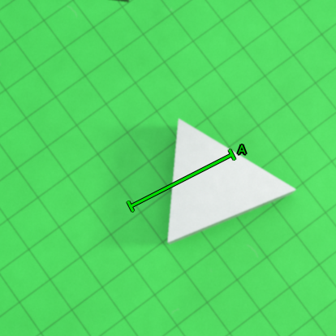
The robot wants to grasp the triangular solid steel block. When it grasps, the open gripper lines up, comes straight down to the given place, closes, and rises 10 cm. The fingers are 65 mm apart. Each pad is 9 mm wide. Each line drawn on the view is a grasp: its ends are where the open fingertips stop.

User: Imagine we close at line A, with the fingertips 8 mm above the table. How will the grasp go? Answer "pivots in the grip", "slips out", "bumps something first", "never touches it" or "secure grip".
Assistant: bumps something first
